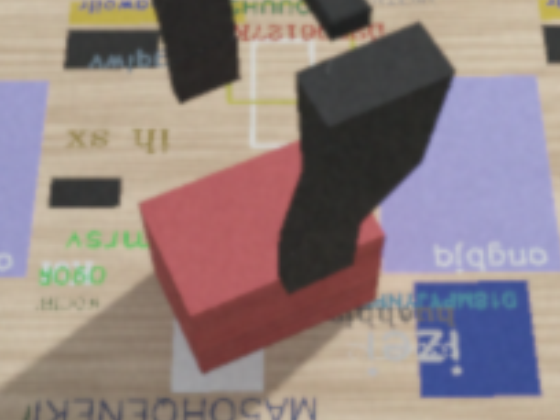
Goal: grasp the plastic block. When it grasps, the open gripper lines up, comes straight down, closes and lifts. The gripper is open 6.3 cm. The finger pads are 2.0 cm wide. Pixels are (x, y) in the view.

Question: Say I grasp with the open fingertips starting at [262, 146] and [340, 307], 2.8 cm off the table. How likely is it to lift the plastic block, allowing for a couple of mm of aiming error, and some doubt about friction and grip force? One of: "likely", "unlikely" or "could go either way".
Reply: likely
